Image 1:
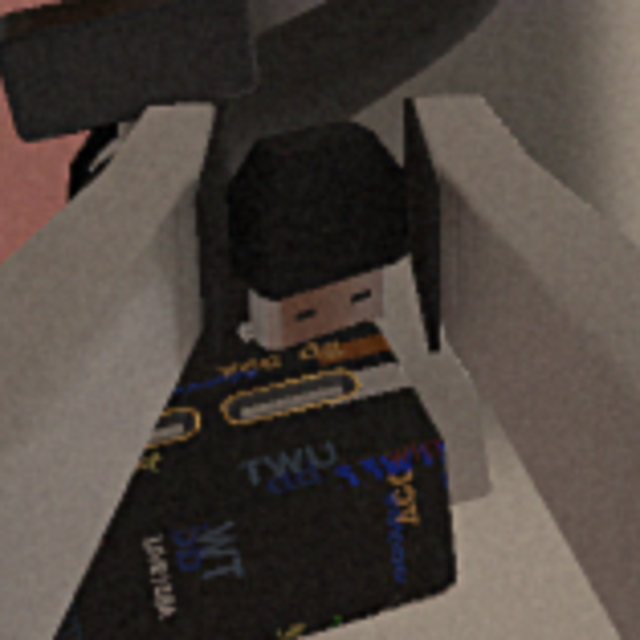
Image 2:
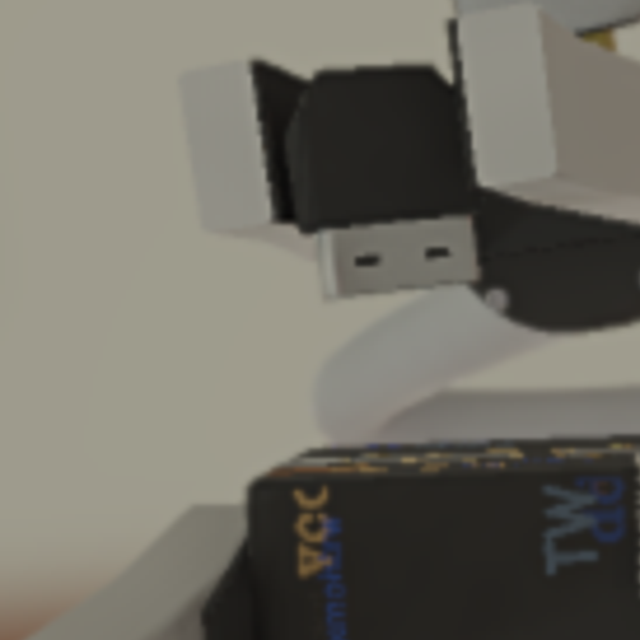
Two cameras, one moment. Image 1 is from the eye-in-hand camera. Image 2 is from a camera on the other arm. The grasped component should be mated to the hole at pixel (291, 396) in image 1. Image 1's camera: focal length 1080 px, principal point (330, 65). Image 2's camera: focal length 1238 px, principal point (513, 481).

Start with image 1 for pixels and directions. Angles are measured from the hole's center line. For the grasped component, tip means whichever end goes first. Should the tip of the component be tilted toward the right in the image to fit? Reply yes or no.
yes
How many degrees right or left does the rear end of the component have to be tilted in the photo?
5.3° left.
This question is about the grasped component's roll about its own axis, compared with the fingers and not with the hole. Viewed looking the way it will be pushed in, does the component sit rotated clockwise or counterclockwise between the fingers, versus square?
counterclockwise
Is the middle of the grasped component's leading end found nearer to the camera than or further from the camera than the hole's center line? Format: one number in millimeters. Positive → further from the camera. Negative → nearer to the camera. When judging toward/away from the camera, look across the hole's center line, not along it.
-13.2
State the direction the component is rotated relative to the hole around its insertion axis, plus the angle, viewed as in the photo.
counterclockwise, 18.0°
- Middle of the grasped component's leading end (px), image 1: (321, 321)
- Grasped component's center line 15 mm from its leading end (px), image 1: (318, 219)
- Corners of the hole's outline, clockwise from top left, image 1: (223, 399), (349, 369), (360, 392), (230, 424)
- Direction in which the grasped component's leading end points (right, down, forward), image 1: [0.03, 0.96, 0.28]
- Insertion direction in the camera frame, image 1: [0.12, 0.95, 0.30]
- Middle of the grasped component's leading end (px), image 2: (401, 291)
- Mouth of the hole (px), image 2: (430, 457)
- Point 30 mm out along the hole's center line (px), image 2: (417, 191)
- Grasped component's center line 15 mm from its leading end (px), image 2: (384, 168)
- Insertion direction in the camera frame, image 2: [0.04, 0.99, 0.12]
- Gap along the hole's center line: 19.5 mm
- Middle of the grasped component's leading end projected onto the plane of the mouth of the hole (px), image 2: (409, 448)
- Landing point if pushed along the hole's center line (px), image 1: (338, 444)
